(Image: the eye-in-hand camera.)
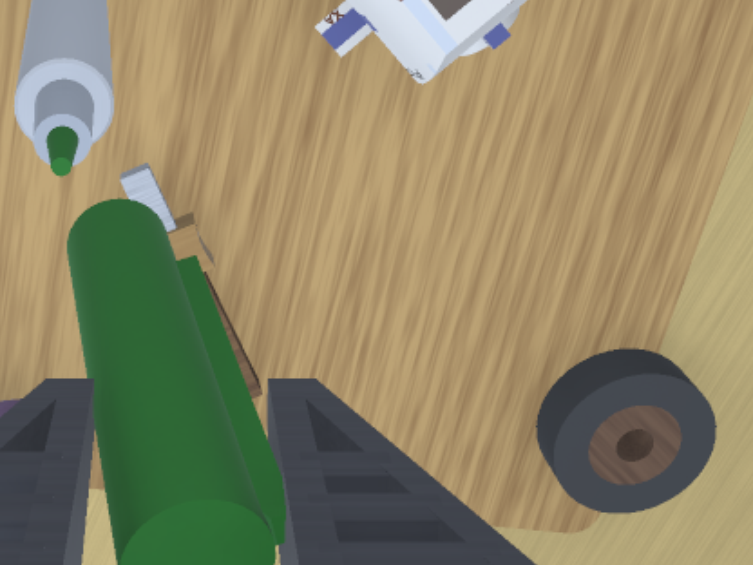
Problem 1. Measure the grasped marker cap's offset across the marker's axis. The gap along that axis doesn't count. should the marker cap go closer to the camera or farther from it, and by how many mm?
closer to the camera, 1 mm
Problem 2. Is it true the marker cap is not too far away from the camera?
No
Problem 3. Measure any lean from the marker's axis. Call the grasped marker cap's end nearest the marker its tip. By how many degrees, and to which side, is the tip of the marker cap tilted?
5.0° to the left
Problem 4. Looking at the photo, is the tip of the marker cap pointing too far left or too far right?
It's pointing too far left.
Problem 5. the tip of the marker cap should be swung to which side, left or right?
right
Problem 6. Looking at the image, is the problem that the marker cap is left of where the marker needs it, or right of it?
It's right of it.
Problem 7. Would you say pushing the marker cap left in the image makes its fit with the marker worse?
No
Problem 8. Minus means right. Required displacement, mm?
7 mm
